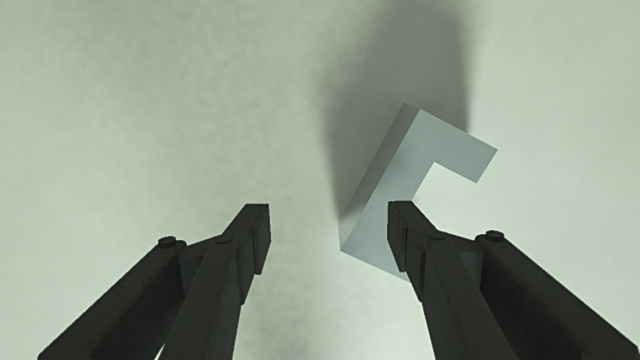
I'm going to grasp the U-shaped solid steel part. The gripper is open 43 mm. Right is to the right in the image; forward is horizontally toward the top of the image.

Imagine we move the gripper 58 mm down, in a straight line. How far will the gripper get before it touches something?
About 31 mm

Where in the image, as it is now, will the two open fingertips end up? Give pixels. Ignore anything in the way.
(285, 178) and (368, 177)

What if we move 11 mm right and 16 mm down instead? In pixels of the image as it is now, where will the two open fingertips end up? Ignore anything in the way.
(302, 207) and (408, 205)

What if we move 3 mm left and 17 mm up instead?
(253, 242) and (386, 240)

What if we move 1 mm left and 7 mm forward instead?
(267, 204) and (386, 202)
